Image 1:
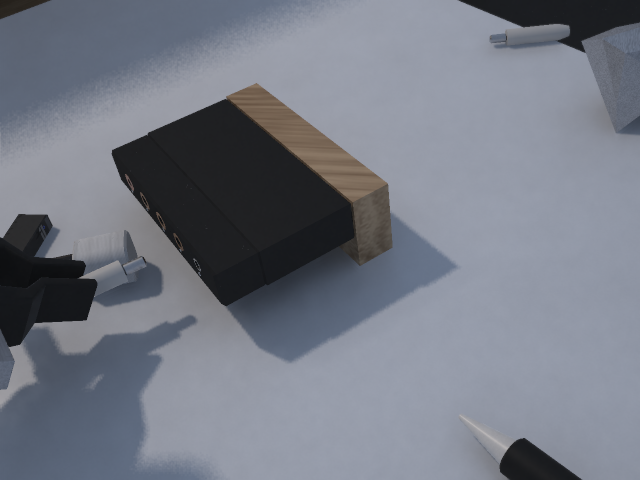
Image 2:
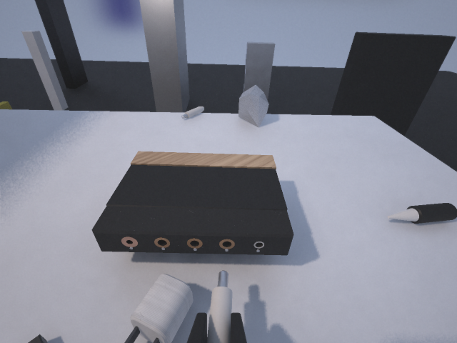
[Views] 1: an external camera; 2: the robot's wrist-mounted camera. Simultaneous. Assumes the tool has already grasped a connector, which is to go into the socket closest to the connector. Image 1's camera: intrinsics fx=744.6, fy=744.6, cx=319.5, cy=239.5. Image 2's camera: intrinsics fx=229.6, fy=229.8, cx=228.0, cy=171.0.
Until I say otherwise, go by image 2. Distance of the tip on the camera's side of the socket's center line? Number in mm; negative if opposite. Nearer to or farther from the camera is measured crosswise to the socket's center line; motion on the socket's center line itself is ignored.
-3

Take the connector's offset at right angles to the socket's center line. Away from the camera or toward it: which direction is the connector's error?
Away from the camera.

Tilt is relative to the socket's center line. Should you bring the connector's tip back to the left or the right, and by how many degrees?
The left, 2.7°

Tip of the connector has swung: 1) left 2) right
2

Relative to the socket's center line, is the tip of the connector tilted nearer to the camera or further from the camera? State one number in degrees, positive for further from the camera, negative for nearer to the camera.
0.7
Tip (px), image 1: (145, 260)
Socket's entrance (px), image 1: (178, 241)
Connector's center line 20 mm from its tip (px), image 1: (104, 279)
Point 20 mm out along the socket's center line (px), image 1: (139, 261)
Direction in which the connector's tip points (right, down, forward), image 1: [0.85, -0.41, 0.32]
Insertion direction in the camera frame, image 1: [0.83, -0.45, 0.34]
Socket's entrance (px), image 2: (227, 244)
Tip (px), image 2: (223, 272)
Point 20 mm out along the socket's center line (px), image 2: (226, 274)
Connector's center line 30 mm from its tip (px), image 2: (219, 333)
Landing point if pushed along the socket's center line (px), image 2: (224, 246)
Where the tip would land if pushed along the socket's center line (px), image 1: (178, 244)
